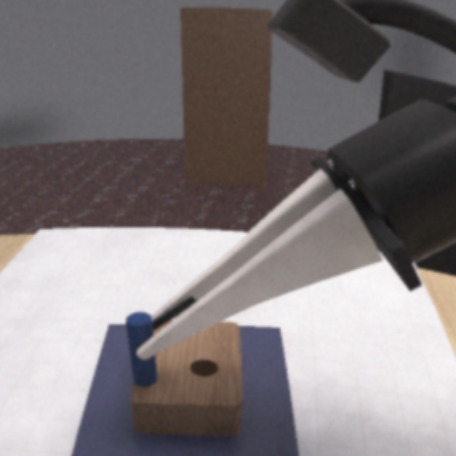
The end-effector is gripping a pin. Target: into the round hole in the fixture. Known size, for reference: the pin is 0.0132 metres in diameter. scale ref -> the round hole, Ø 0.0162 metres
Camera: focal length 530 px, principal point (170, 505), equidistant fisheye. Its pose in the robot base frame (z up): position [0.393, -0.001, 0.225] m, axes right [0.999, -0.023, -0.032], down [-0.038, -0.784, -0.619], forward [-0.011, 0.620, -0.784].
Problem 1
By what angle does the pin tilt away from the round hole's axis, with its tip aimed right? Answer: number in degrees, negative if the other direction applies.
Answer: 2
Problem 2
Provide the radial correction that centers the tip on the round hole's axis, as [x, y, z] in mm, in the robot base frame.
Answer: [32.0, 9.6, 0.0]
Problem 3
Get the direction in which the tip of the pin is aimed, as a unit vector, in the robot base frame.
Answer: [0.03, 0.03, -1.00]
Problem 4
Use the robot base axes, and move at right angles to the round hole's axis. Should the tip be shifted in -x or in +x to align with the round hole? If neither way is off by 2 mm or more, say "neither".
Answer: +x
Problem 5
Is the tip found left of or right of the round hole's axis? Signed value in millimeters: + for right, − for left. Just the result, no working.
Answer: -31.9
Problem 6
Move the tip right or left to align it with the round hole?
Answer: right
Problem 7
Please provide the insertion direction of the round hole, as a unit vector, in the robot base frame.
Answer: [0.00, 0.00, -1.00]
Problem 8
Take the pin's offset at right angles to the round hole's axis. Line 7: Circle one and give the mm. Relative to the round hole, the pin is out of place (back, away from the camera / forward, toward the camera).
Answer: Forward, toward the camera, 9.9 mm
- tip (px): (145, 379)
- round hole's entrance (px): (204, 367)
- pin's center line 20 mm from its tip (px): (142, 350)
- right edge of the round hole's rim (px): (218, 367)
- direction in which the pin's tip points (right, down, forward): [0.06, 0.59, 0.80]
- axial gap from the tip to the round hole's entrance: 0.4 mm
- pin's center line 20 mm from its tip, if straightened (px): (143, 349)
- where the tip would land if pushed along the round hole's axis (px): (145, 380)
